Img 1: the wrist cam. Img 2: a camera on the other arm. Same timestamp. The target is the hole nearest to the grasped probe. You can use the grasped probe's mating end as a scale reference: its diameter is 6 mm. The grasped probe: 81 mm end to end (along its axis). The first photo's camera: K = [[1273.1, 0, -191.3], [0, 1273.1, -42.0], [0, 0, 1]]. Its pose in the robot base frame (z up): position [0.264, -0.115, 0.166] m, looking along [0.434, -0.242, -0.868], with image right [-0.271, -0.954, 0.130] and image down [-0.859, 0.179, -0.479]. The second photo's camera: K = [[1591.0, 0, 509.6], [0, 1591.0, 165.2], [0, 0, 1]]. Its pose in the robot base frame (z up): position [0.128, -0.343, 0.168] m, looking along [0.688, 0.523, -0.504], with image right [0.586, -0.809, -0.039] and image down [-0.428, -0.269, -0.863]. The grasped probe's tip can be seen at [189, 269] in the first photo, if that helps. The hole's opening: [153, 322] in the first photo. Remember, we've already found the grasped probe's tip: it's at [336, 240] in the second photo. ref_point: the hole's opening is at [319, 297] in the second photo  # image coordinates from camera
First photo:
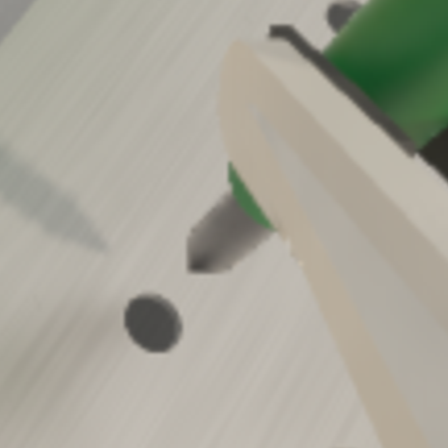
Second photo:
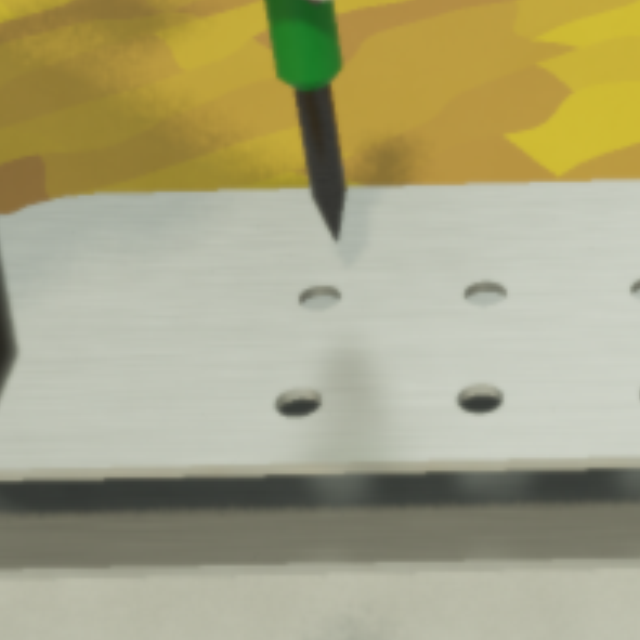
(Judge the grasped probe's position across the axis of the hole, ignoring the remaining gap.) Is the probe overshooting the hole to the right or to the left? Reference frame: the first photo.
right
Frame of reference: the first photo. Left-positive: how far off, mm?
-1 mm
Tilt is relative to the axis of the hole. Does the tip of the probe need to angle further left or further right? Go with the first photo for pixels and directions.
Further left
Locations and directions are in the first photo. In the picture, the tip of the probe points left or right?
right
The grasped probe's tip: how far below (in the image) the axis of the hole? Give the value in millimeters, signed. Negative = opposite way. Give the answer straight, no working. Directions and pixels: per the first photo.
-4
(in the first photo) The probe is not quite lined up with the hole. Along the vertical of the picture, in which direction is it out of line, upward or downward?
Upward
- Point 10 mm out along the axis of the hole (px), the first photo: [184, 302]
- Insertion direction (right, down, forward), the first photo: [-0.13, 0.48, 0.87]
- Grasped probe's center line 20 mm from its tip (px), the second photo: [319, 129]
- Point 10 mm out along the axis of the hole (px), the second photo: [313, 247]
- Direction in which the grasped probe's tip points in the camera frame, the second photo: [0.09, 0.90, 0.43]
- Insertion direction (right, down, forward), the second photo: [0.04, 0.86, 0.50]
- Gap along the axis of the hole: 10 mm
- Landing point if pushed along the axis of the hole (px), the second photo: [342, 291]
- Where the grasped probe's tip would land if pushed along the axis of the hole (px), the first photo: [157, 291]
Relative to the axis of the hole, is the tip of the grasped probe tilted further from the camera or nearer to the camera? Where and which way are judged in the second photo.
Nearer
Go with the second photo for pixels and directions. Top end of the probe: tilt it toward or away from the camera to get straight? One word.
toward
